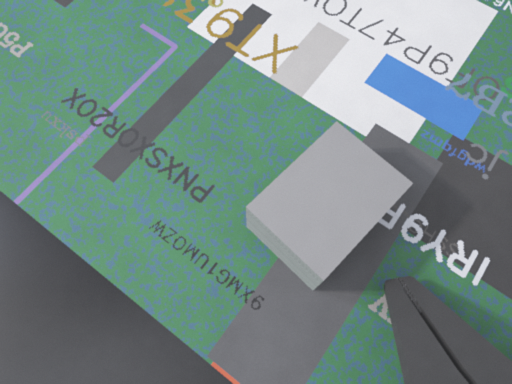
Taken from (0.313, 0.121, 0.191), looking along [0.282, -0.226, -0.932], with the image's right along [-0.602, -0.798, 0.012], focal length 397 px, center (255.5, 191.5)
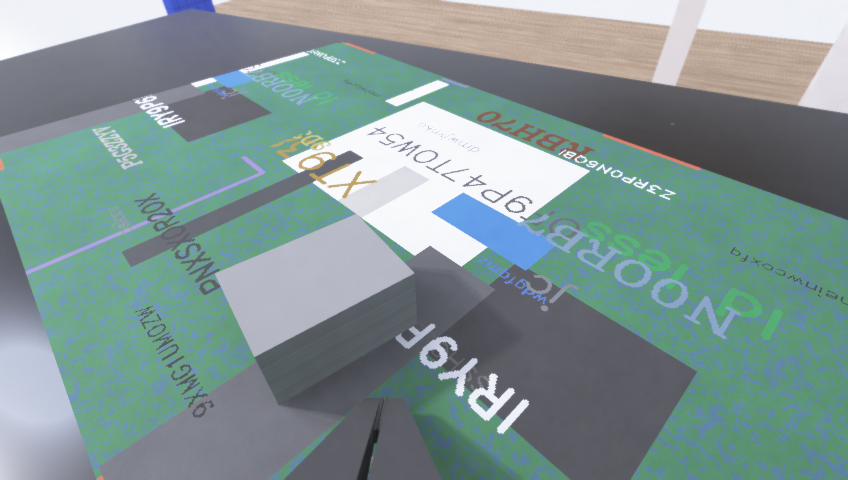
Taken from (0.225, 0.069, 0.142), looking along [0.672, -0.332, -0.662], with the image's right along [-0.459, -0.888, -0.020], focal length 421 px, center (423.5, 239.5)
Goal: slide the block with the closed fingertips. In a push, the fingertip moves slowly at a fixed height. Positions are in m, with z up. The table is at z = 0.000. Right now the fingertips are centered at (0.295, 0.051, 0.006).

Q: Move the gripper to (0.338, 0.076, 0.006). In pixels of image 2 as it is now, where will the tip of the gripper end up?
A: (280, 339)

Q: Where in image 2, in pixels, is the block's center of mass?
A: (321, 300)

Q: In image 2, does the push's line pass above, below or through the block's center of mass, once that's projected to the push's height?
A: Below it

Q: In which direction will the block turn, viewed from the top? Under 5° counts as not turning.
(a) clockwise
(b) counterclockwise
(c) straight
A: a
